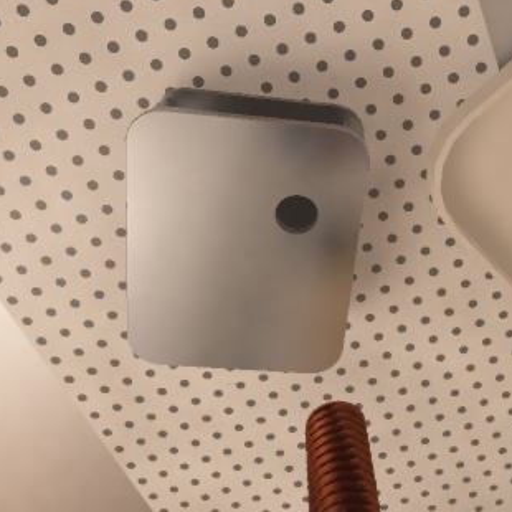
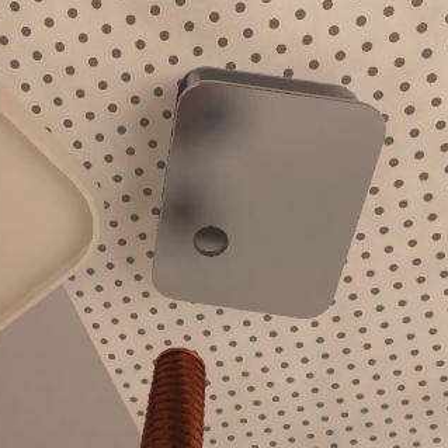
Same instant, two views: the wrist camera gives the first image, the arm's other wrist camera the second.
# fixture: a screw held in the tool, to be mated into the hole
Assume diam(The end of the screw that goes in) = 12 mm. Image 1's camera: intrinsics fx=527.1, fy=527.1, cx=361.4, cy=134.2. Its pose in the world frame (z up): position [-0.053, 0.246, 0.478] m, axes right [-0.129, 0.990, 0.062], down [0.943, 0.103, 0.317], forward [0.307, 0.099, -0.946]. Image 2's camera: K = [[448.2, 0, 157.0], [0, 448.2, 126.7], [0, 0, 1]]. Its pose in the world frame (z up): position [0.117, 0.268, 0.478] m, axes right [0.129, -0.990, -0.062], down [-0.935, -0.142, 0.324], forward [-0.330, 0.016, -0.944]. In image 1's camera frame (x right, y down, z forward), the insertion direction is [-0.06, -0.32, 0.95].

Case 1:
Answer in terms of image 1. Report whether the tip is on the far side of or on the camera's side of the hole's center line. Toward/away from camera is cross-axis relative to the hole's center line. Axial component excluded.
far side

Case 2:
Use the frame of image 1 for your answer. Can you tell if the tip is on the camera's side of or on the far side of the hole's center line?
far side

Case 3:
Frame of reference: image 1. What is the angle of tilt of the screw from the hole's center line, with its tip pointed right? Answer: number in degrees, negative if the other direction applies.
-4
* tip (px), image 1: [335, 423]
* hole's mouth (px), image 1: [296, 214]
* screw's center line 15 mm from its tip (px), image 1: [343, 496]
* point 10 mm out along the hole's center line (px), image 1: [294, 230]
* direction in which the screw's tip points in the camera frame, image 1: [-0.14, -0.31, 0.94]
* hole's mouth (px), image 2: [210, 241]
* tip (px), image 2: [180, 366]
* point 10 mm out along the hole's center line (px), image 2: [212, 257]
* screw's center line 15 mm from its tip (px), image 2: [173, 428]
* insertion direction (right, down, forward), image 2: [0.06, -0.32, 0.94]
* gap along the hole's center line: 67.8 mm
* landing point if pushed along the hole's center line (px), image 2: [182, 215]
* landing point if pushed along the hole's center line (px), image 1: [332, 244]
